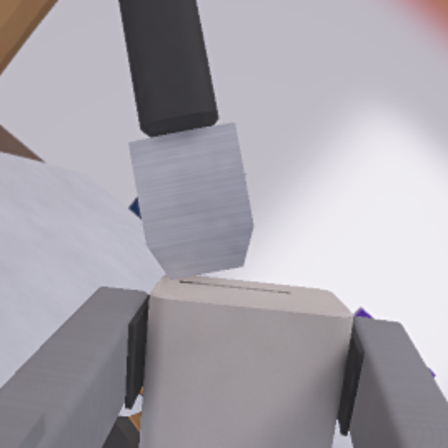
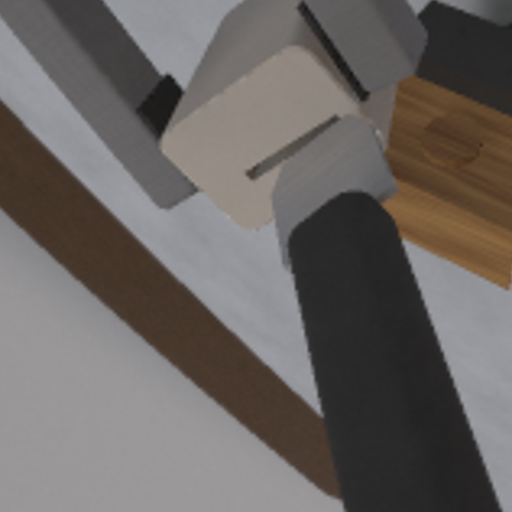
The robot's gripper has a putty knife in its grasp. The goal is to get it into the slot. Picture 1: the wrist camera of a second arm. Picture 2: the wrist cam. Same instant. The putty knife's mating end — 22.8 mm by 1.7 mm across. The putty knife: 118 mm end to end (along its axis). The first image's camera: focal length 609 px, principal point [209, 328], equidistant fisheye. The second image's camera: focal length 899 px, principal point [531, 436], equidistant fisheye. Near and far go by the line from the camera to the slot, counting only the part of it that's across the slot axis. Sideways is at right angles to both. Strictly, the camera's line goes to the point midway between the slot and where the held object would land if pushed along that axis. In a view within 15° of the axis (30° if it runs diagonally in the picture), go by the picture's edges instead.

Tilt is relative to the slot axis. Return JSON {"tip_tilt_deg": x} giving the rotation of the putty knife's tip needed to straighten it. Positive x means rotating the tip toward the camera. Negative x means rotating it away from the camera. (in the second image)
{"tip_tilt_deg": 9}
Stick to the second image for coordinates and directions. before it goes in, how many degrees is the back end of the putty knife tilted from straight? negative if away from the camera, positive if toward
+9°
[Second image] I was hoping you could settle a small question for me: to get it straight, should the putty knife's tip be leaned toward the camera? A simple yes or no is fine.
Yes
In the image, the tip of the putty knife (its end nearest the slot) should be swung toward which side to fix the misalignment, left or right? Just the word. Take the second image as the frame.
right
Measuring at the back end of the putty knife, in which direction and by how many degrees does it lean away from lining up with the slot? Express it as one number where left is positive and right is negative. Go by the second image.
-14°
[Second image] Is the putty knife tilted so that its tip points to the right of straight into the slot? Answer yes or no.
no
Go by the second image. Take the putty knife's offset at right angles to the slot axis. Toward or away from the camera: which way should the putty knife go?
Away from the camera
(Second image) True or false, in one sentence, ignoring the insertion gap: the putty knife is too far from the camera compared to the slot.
False, it is not too far from the camera.
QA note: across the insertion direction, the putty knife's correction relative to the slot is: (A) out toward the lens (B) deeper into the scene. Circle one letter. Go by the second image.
B
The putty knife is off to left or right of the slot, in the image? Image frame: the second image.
Right
